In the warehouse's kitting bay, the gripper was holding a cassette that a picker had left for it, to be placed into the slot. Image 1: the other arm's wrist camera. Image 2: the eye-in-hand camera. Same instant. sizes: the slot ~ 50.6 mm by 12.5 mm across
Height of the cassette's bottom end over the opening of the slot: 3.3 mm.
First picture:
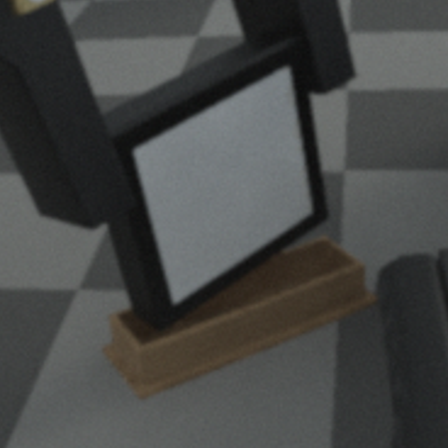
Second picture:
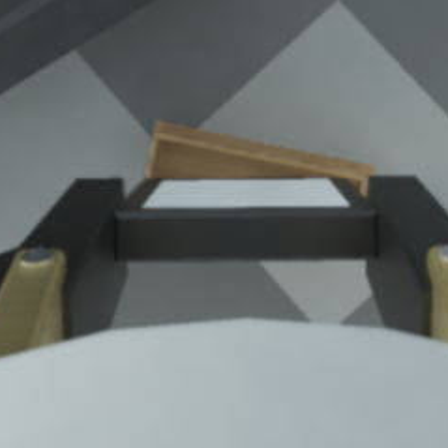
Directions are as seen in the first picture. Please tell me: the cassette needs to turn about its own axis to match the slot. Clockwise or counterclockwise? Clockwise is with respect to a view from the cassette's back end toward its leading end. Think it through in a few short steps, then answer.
Across its leading end, its midline runs from (151, 324) to (312, 217)
Matched to the slot, that would run from (139, 315) to (325, 225)
So it's rolled about 12° counterclockwise
Final answer: clockwise
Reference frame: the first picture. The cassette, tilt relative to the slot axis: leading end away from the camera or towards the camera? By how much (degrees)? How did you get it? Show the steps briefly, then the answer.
If it were straight, the cassette would be seen about 58° from end-on
It's seen about 55° from end-on
Its back end leans 58 - 55 = 3° towards the camera, so its leading end points away from the camera
Final answer: away, 3°
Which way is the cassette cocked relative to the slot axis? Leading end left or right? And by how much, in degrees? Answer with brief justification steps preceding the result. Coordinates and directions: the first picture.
Leading end at (236, 268)
30 mm back along its center line: (208, 142)
If it were straight, that would be at (225, 136)
The difference has a component of 16.7 px left
At about 5.22 px/mm, that's 16.7 / 5.22 = 3.2 mm
Its back end leans asin(3.2 / 30) = 6° that way, so its leading end points right
Final answer: right, 6°
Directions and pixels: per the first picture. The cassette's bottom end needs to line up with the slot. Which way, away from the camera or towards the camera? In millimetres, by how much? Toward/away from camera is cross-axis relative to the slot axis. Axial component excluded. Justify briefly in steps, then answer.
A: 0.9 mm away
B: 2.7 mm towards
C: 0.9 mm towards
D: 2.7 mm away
Leading end at (236, 268), slot at (239, 288)
Gap along the axis ≈ 3.3 mm
Pushed straight in, it lands at (237, 281)
Its miss has a component of 7.1 px away from the camera
Scale that way ≈ 2.64 px/mm
Offset = 7.1 / 2.64 = 2.7 mm
Final answer: B
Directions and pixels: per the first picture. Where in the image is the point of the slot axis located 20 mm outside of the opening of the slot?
(232, 203)
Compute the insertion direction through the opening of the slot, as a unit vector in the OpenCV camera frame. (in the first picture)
[0.07, 0.89, 0.44]
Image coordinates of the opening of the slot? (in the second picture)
(252, 184)
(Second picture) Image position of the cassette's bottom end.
(245, 196)
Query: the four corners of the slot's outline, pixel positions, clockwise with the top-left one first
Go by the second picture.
(157, 137), (361, 180), (351, 232), (147, 188)
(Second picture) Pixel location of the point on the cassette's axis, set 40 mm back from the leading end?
(246, 232)
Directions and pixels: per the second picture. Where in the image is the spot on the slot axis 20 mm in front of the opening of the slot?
(243, 195)
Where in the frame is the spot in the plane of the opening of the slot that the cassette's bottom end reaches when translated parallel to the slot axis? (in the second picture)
(247, 194)
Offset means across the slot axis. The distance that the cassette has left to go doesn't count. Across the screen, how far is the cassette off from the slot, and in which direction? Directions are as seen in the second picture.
1.3 mm to the left
